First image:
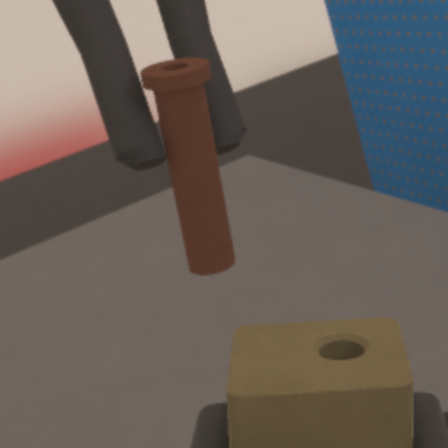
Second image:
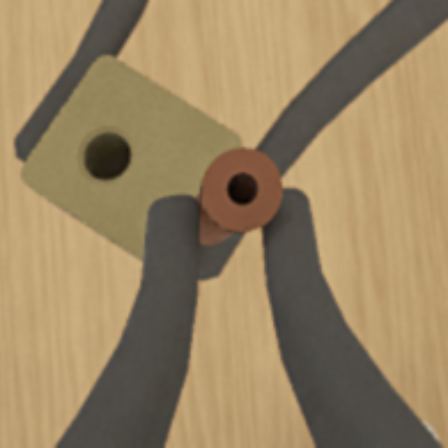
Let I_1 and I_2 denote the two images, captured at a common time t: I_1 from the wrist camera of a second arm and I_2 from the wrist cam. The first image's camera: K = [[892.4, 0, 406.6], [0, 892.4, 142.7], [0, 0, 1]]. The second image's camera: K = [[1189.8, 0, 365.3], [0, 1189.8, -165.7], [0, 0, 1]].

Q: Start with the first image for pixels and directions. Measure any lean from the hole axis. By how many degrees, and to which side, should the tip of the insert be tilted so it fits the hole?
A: 6.3° to the left
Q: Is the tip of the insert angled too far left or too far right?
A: Too far right
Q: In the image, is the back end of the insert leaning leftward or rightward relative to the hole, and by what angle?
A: Leftward, 6.3°
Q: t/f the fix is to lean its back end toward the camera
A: false
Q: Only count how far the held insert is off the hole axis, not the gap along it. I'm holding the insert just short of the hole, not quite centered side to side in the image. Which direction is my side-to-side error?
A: Leftward.
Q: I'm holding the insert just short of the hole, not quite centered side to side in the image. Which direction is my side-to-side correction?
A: Rightward.
